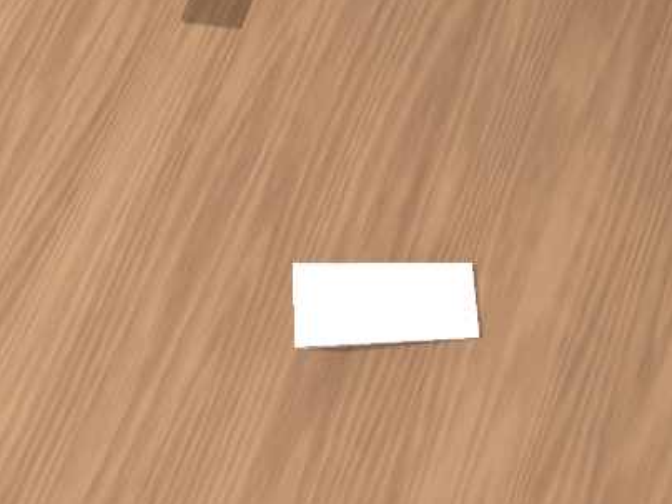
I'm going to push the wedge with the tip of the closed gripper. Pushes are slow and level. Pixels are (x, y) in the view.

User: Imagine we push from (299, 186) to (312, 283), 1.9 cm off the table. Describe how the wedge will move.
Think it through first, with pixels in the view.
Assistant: In the view, it goes mostly down.
The center of mass is at (365, 305).
The push's line passes left of the center of mass.
Pushing down, left of the center of mass, turns it counterclockwise.
Answer: It slides, and turns counterclockwise by about 20° (seen from above).
